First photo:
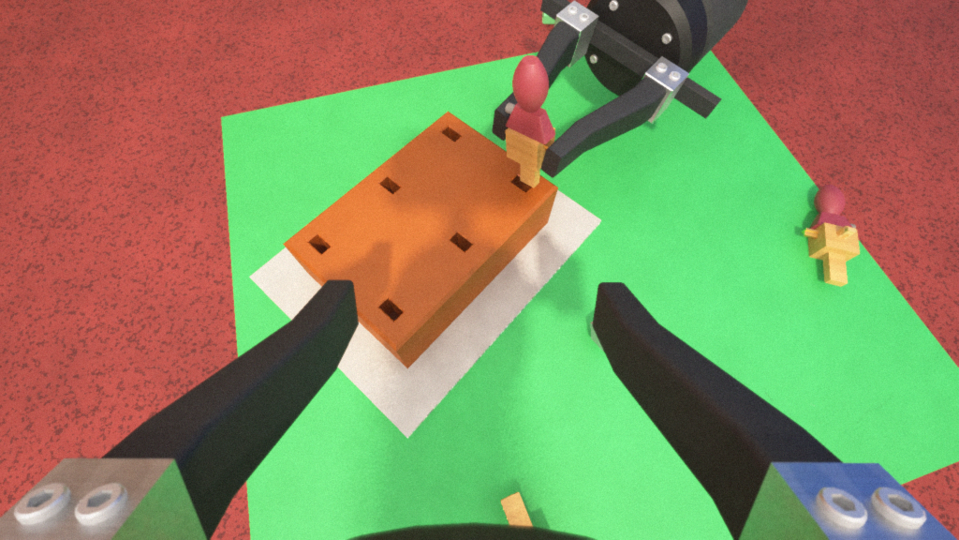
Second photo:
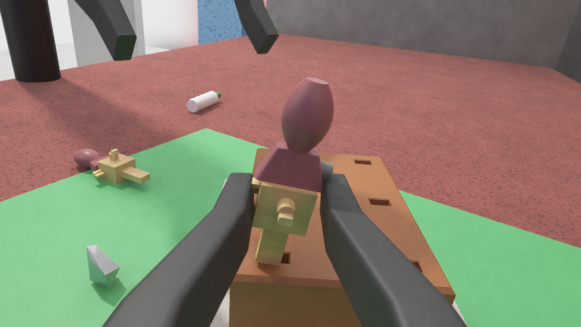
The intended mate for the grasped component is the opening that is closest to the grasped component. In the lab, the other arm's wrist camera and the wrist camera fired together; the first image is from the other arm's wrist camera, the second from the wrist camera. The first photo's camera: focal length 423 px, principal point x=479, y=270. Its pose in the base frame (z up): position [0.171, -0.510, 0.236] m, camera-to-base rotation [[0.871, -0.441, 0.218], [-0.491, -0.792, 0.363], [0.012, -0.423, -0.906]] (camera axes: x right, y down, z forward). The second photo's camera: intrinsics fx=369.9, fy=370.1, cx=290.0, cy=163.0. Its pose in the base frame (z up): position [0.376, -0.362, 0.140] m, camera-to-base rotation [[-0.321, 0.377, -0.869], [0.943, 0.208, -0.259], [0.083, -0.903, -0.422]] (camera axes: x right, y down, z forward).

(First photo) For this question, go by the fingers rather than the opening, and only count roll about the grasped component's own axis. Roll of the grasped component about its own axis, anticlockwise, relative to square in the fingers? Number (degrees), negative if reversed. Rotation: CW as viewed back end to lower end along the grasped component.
2

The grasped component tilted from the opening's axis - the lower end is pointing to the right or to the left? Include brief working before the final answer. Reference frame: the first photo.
Lower end at x=529, y=181
50 mm back along its center line: x=530, y=105
If it were straight, that would be at x=543, y=113
The difference has a component of 14.3 px to the left
At about 2.22 px/mm, that's 14.3 / 2.22 = 6.4 mm
Its back end leans asin(6.4 / 50) = 7° that way, so its lower end points to the right
=> Right

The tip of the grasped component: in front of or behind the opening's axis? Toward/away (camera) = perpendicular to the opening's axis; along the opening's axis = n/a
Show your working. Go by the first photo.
The first photo: lower end at x=529, y=181, opening at x=521, y=183
The second photo: lower end at x=267, y=259, opening at x=276, y=257
Let g be the gap along the axis, d the offset away from the first photo's camera, and s the offset to the right in the first photo
s ≈ 4.4 mm
In the first photo it looks 1.3 mm out along the axis: 0.6 g + 0.8 d - 0.01 s = 1.3
In the second photo it looks -1.4 mm out along the axis: 0.77 g - 0.54 d - 0.33 s = -1.4
Solving: g = 0.8 mm, d = 1.1 mm
=> Behind

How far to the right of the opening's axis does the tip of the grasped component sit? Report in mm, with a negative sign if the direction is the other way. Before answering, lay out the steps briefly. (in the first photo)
Lower end at x=529, y=181, opening at x=521, y=183
Gap along the axis ≈ 0.9 mm
Pushed straight in, it lands at x=529, y=182
Its miss has a component of 8.0 px to the right
Scale that way ≈ 1.8 px/mm
Offset = 8.0 / 1.8 = 4.4 mm
=> 4.4

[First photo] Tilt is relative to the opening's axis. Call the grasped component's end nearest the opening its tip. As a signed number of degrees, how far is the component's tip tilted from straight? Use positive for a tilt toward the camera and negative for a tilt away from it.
+5°

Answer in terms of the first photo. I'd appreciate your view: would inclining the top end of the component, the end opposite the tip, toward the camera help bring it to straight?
Yes
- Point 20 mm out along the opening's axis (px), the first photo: x=525, y=159
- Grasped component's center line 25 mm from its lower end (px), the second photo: x=282, y=207
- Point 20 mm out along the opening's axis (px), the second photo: x=279, y=214
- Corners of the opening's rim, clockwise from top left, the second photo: x=262, y=251, x=289, y=252, x=289, y=263, x=261, y=261
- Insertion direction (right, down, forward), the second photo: [-0.08, 0.90, 0.42]
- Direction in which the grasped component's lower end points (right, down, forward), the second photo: [-0.24, 0.88, 0.42]
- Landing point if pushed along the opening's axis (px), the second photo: x=267, y=261
